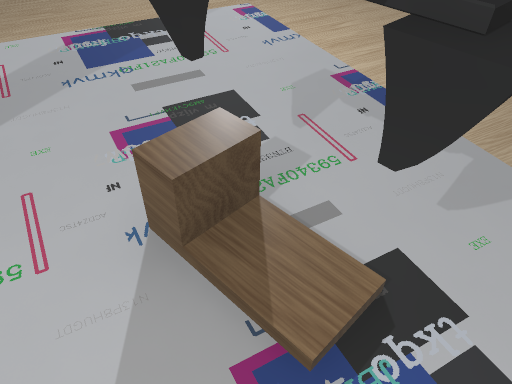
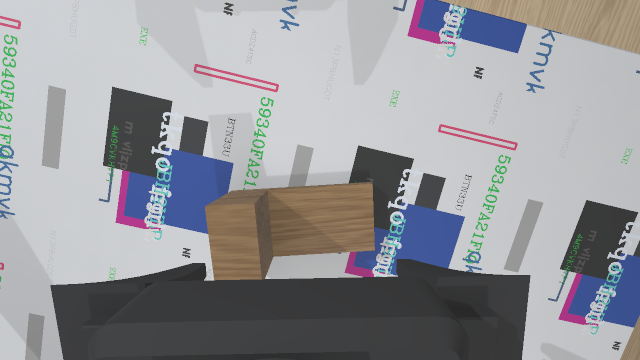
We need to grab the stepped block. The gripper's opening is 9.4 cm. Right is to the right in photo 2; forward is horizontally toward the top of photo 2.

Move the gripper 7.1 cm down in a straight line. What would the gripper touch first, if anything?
The stepped block
